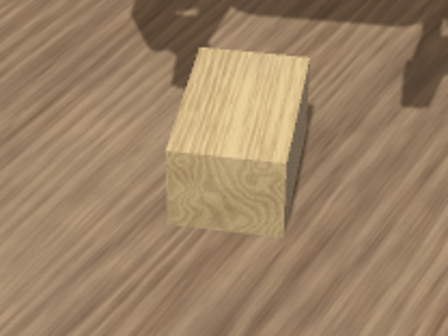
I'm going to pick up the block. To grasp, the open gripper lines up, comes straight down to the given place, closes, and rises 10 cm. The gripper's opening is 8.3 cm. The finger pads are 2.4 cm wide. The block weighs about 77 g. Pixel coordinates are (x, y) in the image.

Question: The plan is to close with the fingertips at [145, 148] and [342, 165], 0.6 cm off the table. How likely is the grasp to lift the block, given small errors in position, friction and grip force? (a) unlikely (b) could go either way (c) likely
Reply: c
